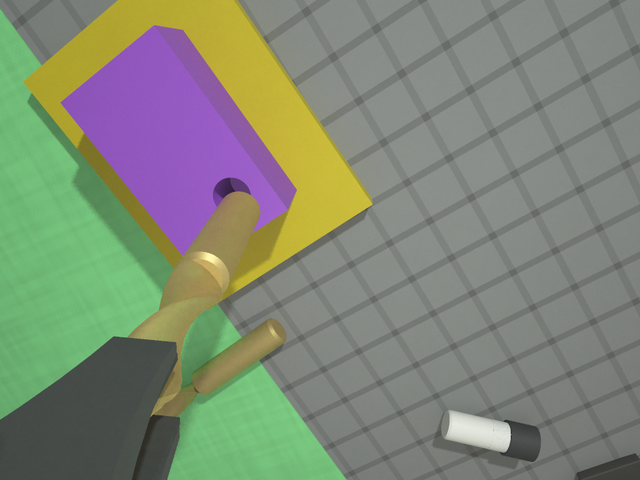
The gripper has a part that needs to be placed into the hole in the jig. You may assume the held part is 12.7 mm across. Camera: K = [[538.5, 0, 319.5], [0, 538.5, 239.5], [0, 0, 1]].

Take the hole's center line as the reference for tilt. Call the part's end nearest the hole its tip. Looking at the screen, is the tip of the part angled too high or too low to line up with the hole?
Too high
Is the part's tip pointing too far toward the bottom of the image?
No
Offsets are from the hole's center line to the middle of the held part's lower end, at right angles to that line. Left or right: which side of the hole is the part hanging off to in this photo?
right
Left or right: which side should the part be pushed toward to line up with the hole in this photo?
left
